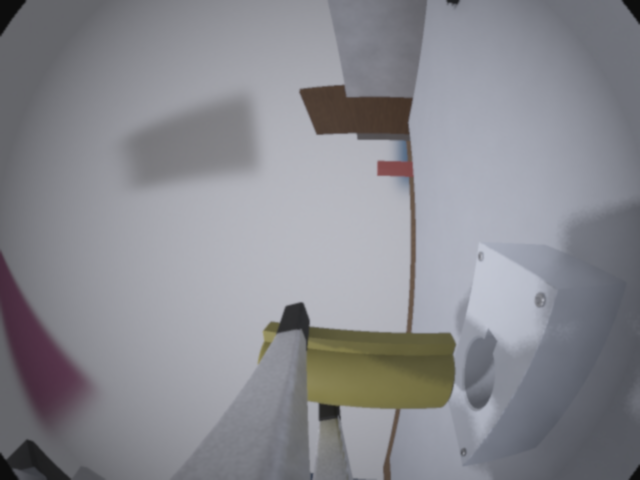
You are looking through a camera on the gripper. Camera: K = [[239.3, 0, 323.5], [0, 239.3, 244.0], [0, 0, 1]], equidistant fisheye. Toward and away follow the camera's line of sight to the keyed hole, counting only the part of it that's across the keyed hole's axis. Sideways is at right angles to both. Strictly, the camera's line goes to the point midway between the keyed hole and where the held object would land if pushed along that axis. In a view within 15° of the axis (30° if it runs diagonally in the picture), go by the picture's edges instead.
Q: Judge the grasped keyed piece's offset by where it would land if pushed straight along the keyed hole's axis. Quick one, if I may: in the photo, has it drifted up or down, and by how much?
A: Up, 1 mm
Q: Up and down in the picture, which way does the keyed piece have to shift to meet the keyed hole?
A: Down
